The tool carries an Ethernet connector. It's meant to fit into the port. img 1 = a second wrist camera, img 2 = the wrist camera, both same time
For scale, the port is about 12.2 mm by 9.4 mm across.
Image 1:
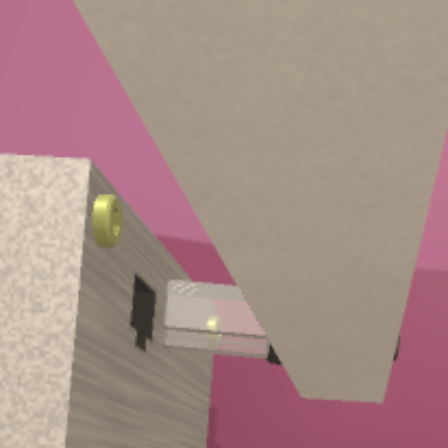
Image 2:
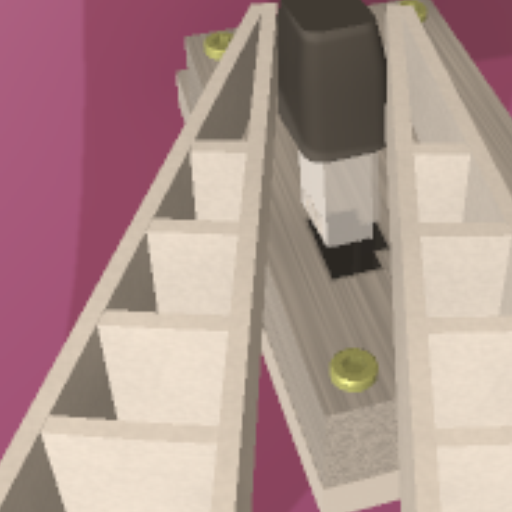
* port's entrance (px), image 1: [143, 308]
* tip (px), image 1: [167, 309]
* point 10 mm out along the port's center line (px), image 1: [213, 312]
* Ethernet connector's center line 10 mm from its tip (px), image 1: [236, 316]
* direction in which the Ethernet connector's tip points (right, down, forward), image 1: [-0.98, -0.08, -0.16]
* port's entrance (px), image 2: [343, 243]
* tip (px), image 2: [336, 221]
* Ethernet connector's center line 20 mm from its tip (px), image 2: [331, 98]
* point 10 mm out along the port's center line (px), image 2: [344, 193]
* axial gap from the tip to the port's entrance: 3.0 mm
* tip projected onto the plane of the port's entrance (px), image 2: [336, 235]
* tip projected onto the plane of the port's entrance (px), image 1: [147, 308]
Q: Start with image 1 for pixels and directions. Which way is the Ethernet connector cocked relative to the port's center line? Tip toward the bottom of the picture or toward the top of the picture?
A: up
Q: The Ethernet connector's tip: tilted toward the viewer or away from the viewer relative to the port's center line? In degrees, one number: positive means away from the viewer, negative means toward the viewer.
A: -10
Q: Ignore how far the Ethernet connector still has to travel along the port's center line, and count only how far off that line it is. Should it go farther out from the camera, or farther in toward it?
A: Farther in toward the camera, 1.9 mm.
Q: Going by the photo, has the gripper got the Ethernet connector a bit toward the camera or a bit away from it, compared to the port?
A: A bit away from the camera, 1.9 mm.
